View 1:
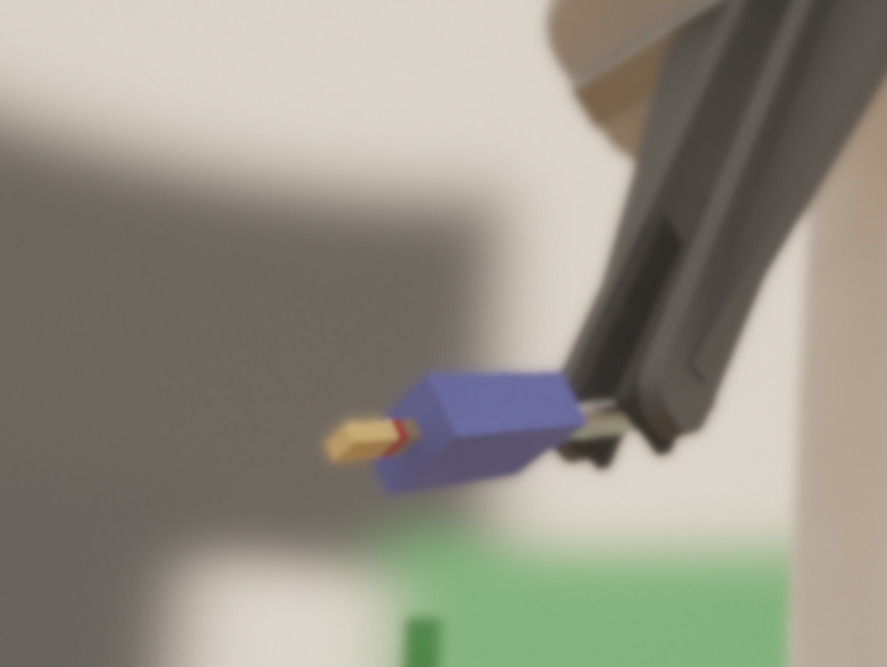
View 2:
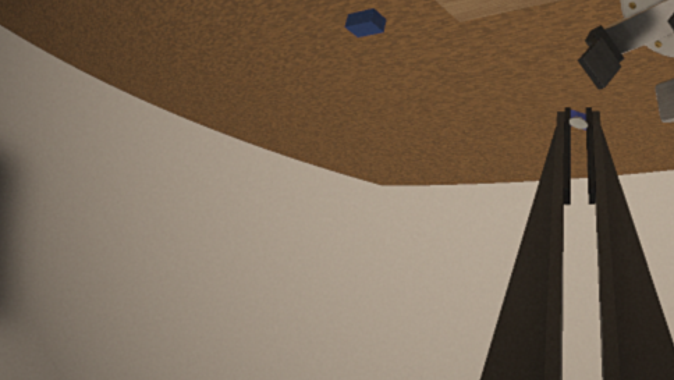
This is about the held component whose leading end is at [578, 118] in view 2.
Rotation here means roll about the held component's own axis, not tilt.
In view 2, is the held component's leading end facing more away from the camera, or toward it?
away

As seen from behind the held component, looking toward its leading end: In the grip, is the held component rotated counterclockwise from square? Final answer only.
no

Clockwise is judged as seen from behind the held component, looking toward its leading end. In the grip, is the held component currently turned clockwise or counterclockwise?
clockwise

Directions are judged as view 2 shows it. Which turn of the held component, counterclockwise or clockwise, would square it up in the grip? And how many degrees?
counterclockwise, 18°
